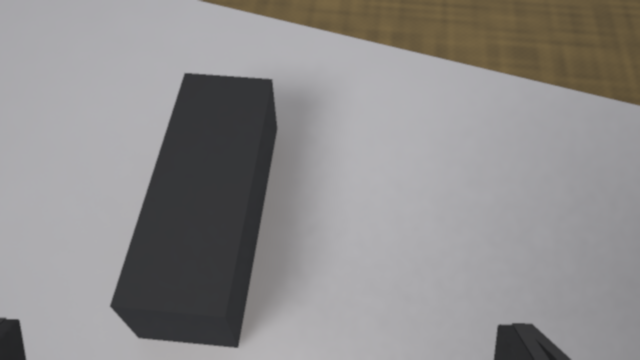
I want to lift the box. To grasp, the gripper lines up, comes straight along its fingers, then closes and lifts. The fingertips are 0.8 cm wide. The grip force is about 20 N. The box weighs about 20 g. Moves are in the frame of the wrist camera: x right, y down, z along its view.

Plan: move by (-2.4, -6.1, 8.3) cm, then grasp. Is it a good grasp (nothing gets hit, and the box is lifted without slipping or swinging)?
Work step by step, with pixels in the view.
Open fingertips: (93, 66) and (331, 68)
Their height above the table: 5.0 cm
Way in: clear.
Between the pads: nothing. They close 2.4 cm to the side of it.
Answer: No.

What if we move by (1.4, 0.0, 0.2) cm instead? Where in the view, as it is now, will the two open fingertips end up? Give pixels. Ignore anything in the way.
(115, 338) and (575, 343)

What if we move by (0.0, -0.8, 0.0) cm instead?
(25, 293) and (494, 298)

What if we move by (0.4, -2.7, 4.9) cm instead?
(146, 175) and (445, 177)
